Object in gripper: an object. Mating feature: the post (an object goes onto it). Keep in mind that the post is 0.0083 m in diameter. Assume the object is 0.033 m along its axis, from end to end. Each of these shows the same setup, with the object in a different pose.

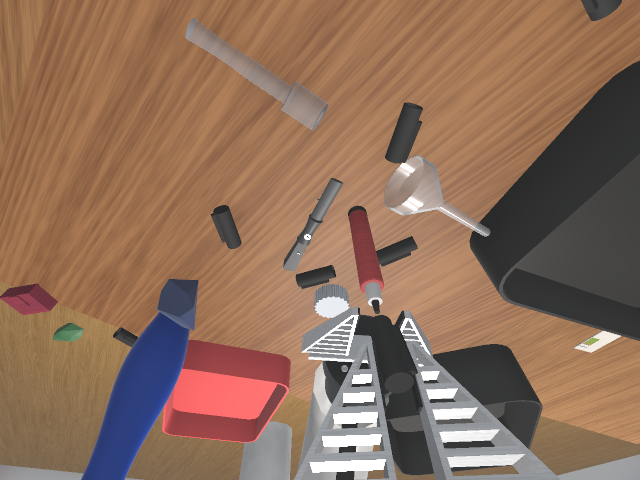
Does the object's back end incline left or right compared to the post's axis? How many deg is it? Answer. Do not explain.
right, 5°

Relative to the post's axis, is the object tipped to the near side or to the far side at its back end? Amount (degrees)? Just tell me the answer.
near side, 14°

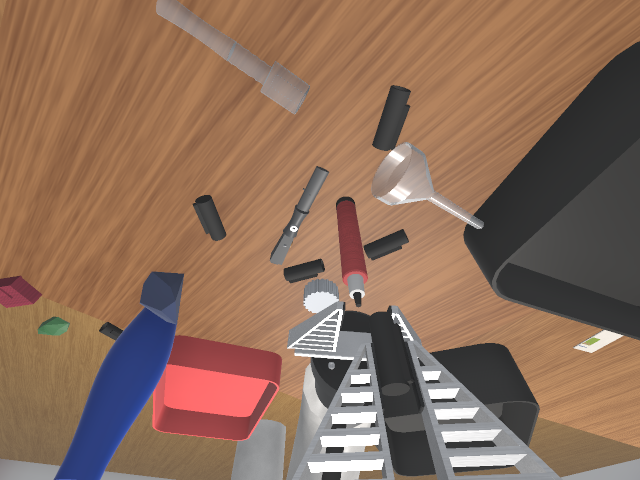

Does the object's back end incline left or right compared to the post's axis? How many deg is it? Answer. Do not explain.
right, 1°

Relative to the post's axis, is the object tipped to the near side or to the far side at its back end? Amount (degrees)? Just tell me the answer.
0°

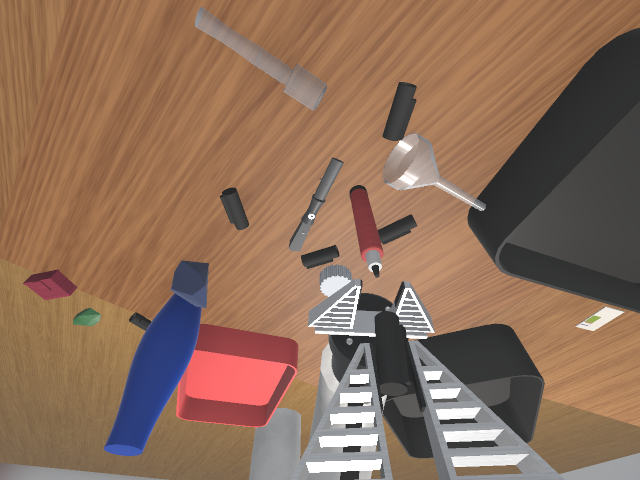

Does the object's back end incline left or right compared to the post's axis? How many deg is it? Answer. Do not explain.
left, 7°

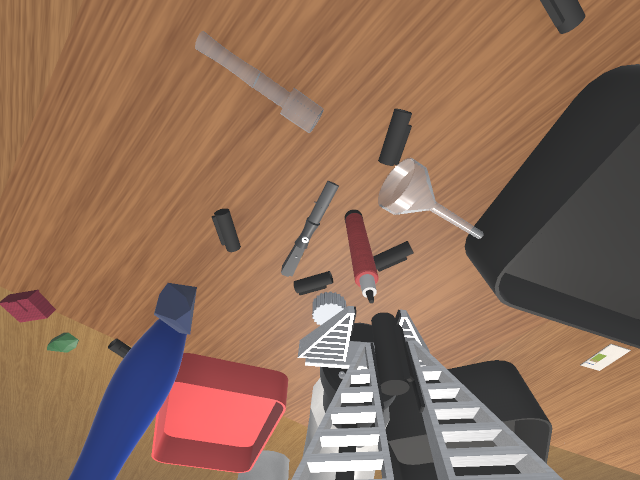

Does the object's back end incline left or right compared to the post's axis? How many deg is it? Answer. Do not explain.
left, 3°

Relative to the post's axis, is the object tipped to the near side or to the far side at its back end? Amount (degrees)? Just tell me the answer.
far side, 1°

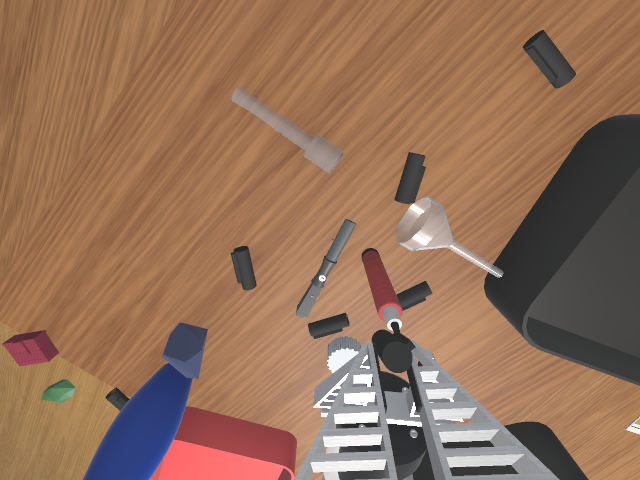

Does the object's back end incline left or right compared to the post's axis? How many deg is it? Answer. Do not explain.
right, 7°

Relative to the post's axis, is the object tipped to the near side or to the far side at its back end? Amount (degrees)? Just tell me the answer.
near side, 31°

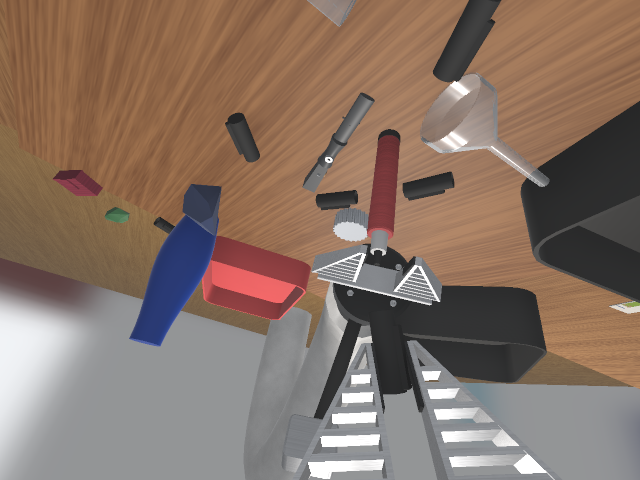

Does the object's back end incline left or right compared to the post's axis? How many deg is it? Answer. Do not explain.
right, 14°

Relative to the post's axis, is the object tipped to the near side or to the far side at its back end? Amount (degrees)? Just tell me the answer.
far side, 13°

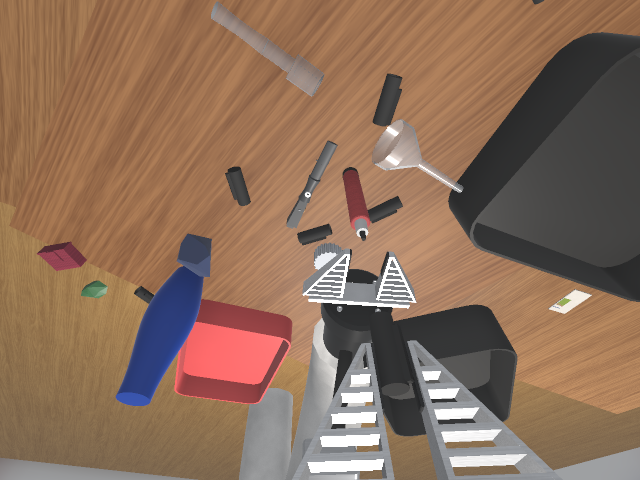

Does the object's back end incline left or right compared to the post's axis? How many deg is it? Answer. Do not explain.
0°

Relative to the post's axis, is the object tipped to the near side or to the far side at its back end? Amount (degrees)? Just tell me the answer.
0°

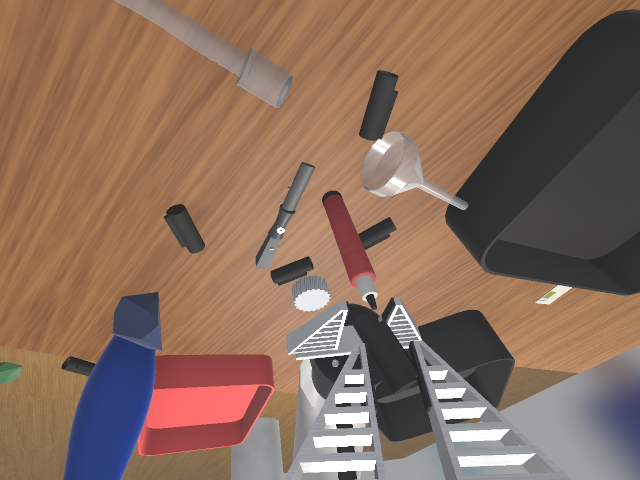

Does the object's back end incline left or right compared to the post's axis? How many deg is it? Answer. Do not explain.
right, 12°

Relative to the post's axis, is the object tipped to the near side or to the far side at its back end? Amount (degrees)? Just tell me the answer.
far side, 10°
